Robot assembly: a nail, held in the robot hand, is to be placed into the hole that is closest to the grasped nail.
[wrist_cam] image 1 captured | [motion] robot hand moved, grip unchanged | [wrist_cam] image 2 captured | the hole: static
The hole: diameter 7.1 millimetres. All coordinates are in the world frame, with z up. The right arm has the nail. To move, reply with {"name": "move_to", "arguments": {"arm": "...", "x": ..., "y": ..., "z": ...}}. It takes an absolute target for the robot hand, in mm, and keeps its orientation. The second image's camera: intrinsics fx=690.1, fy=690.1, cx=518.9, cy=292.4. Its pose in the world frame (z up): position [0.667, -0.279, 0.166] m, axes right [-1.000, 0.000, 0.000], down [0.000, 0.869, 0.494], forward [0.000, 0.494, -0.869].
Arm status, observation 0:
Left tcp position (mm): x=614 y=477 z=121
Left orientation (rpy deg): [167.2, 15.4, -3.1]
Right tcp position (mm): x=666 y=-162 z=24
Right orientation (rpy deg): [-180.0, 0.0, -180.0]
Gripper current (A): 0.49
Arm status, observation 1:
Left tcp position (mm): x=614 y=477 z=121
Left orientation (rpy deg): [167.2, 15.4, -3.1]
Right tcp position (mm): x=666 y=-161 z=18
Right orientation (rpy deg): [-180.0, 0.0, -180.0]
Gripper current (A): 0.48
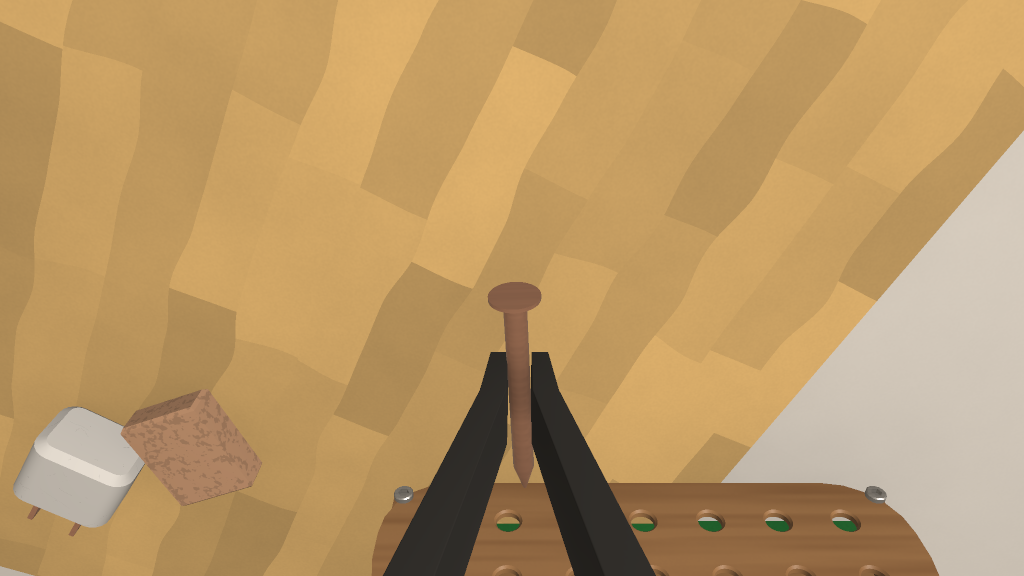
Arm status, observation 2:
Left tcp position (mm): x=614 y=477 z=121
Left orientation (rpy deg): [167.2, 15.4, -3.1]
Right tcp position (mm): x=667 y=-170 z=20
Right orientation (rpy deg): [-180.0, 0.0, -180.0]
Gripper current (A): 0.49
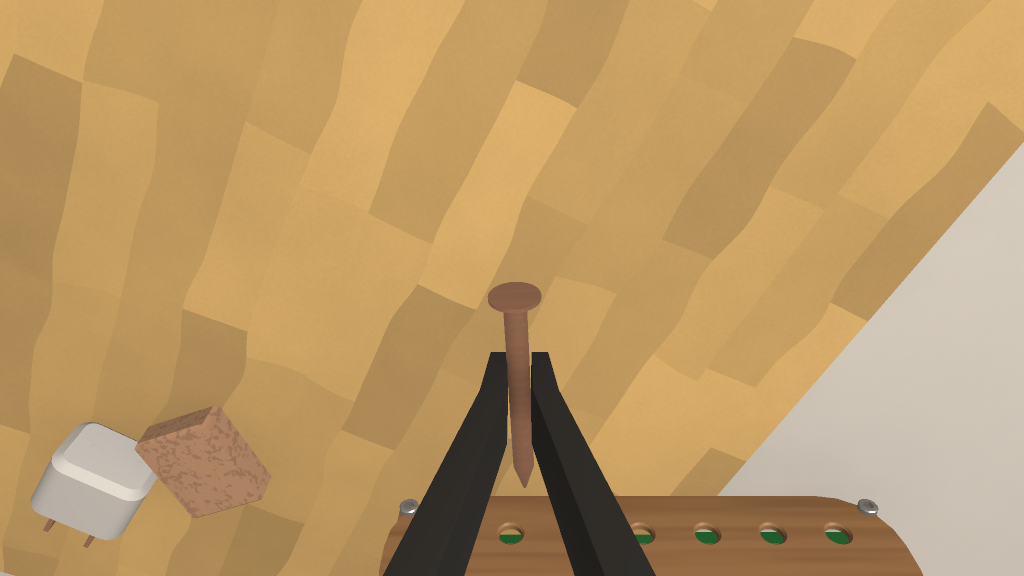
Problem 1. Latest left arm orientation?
[167.2, 15.4, -3.1]
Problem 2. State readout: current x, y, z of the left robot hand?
x=614 y=477 z=121
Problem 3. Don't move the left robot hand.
{"name": "move_to", "arguments": {"arm": "left", "x": 614, "y": 477, "z": 121}}
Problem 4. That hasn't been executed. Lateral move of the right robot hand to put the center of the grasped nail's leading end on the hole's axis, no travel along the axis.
{"name": "move_to", "arguments": {"arm": "right", "x": 671, "y": -170, "z": 19}}
